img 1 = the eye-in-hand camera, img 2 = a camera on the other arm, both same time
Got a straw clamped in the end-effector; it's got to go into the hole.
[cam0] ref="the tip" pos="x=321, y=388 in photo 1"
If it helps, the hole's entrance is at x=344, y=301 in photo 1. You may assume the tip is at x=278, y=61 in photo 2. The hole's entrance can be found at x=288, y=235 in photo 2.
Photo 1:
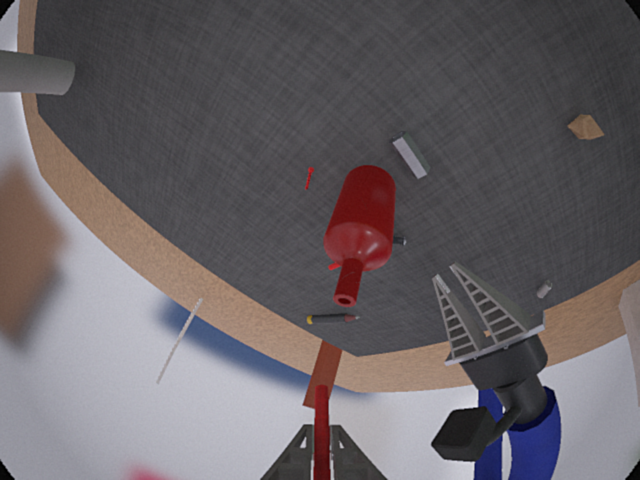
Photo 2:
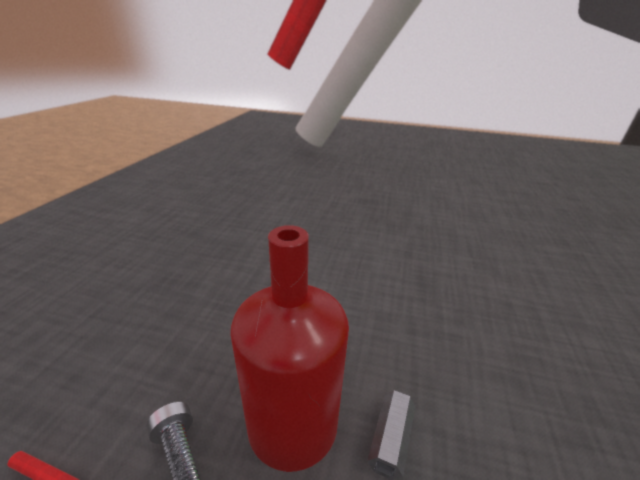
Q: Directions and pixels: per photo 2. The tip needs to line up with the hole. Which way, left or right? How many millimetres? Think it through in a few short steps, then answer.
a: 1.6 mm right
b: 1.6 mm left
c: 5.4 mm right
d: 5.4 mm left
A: Tip at x=278, y=61, hole at x=288, y=235
Gap along the axis ≈ 58.1 mm
Pushed straight in, it lands at x=284, y=236
Its miss has a component of 4.2 px left
Scale that way ≈ 2.63 px/mm
Offset = 4.2 / 2.63 = 1.6 mm
Answer: a
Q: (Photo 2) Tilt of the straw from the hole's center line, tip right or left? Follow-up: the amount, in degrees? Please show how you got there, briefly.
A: Tip at x=278, y=61
10 mm back along its center line: x=296, y=26
If it were straight, that would be at x=277, y=18
The difference has a component of 19.2 px right
At about 3.78 px/mm, that's 19.2 / 3.78 = 5.1 mm
Its tail end leans asin(5.1 / 10) = 31° that way, so its tip points left
Answer: 31 degrees left
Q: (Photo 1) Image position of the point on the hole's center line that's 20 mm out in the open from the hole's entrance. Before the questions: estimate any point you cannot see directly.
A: x=337, y=328
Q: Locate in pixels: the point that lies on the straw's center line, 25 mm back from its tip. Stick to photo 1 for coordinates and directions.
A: x=321, y=426
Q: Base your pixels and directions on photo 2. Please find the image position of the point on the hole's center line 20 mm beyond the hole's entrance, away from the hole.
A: x=287, y=186
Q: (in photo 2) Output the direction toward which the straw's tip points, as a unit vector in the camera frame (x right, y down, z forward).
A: [-0.54, 0.68, 0.49]
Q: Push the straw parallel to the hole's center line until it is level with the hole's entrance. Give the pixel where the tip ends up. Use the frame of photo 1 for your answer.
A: x=344, y=302
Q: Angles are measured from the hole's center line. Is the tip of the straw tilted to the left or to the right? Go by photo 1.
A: The tip is tilted to the left.
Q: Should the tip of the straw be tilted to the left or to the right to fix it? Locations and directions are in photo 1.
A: The tip should be tilted to the right.
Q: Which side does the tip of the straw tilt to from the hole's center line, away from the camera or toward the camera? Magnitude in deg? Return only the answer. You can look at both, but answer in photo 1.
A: 29 degrees away
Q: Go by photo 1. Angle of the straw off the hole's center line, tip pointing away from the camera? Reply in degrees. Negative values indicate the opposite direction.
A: 29
